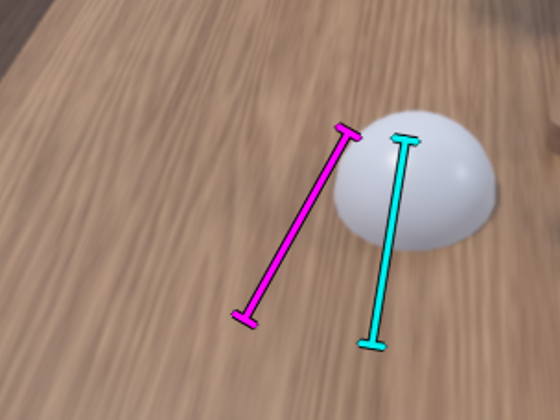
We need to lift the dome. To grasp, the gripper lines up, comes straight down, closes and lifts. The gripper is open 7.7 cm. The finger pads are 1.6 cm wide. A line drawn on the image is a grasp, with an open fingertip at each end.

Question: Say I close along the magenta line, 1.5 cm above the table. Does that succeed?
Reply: No.
